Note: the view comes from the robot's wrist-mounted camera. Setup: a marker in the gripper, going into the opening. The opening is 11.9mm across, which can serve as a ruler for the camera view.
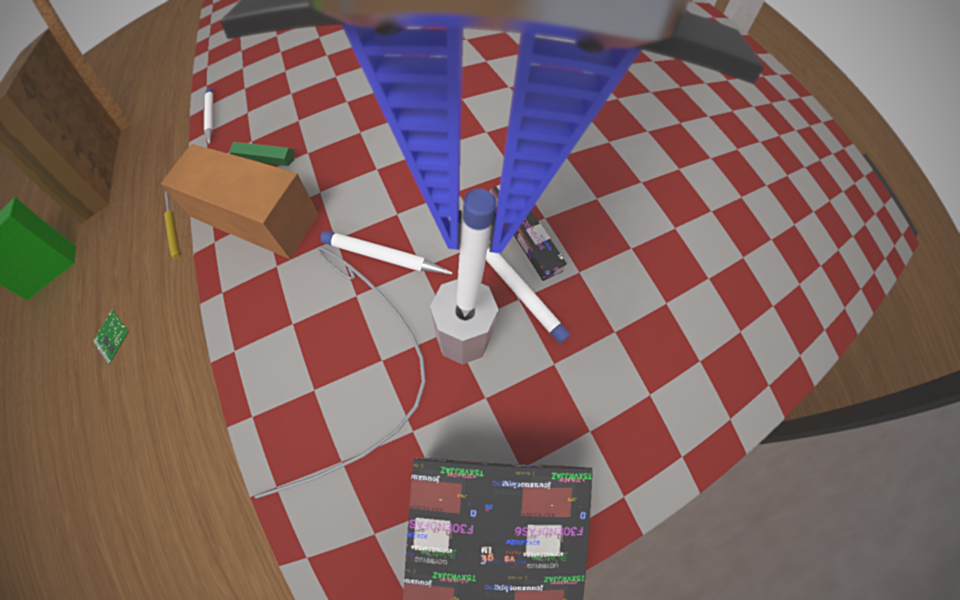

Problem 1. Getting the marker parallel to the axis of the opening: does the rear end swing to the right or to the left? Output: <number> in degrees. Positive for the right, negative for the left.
-2
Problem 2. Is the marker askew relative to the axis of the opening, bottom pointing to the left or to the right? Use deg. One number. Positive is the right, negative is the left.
-2
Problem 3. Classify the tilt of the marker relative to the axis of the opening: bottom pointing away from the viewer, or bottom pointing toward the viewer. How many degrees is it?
0 degrees
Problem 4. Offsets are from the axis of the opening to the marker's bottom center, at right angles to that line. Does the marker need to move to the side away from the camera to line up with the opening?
Yes
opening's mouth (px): (465, 310)
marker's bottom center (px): (465, 315)
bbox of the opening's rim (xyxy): [455, 301, 475, 320]
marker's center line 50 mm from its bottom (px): (469, 280)
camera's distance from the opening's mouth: 24.2 cm
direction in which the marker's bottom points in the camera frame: [-0.08, 0.37, 0.93]
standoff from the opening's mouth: 2 mm
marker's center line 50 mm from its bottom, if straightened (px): (466, 280)
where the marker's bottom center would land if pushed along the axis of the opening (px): (465, 316)
